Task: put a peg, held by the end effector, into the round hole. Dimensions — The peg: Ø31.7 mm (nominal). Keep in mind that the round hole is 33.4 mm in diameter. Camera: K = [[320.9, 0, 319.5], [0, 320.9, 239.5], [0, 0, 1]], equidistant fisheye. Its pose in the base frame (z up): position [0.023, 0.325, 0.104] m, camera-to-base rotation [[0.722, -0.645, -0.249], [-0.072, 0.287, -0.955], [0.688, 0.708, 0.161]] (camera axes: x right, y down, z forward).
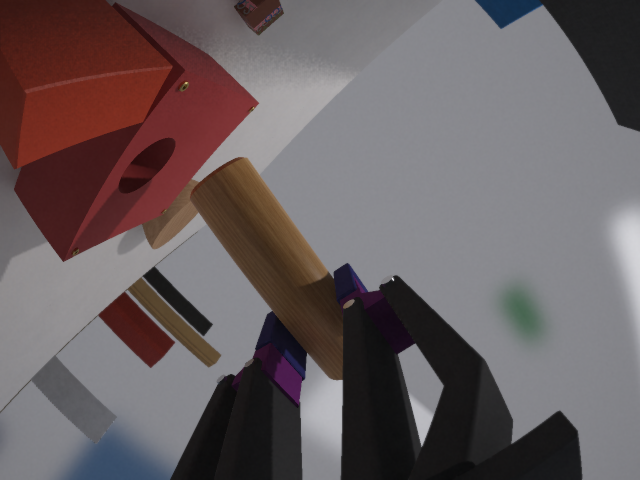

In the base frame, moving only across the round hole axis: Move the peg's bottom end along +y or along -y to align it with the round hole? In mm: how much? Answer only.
10.8 mm +y

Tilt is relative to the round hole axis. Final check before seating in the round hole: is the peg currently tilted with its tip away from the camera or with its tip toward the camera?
It is tilted with its tip 3° toward the camera.

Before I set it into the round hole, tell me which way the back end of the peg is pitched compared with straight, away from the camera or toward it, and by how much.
Away from the camera by 3°

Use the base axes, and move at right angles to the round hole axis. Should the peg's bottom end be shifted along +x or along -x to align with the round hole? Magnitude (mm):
16.6 mm -x

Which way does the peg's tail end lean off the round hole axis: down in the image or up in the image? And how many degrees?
8° down

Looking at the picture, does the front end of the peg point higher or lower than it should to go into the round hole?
higher

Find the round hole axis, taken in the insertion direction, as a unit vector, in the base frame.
[0.00, 0.00, -1.00]

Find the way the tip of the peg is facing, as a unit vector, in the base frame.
[0.15, -0.02, -0.99]
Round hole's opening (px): (147, 166)
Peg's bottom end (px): (216, 175)
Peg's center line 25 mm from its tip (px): (248, 221)
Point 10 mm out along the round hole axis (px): (161, 181)
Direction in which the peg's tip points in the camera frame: [-0.57, -0.80, -0.18]
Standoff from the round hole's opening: 25.2 mm
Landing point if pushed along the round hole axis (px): (180, 137)
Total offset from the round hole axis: 19.8 mm
